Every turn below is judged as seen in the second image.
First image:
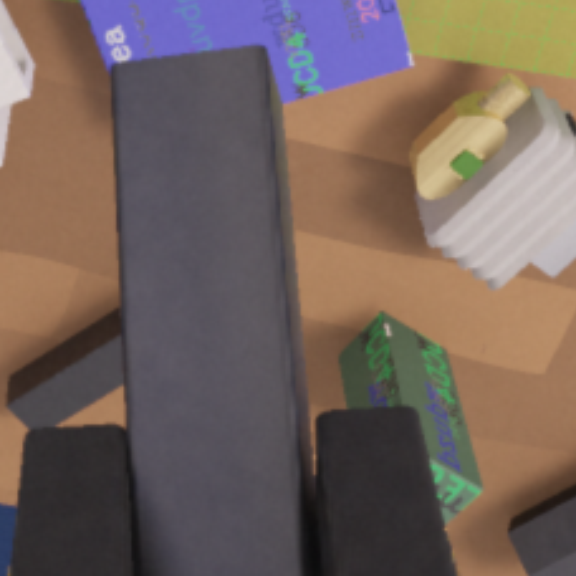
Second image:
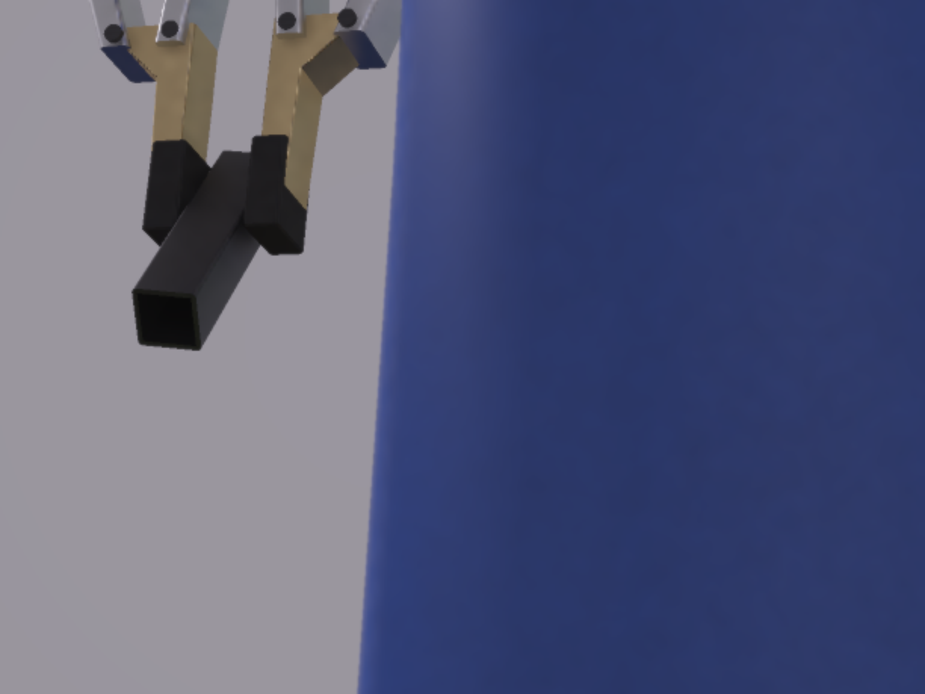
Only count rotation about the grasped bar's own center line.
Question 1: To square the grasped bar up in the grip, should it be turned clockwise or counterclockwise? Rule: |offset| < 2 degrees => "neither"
counterclockwise
